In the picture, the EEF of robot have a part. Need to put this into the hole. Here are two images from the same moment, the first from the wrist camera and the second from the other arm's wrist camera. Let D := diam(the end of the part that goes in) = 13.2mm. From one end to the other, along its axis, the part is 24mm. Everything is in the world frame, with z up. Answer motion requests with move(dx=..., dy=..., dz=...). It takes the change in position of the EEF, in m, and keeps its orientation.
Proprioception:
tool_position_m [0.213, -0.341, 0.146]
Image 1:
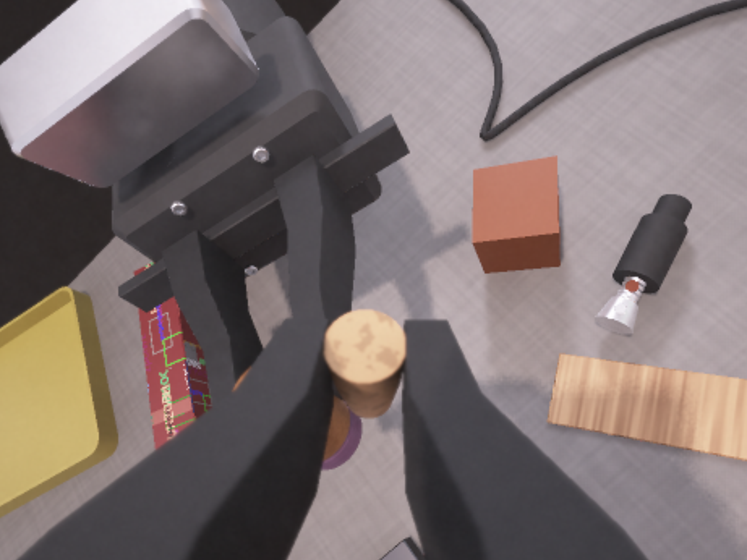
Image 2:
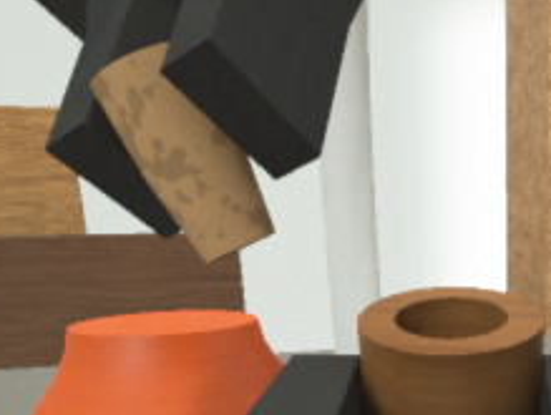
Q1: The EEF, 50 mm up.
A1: move(dx=0.000, dy=0.000, dz=0.050)
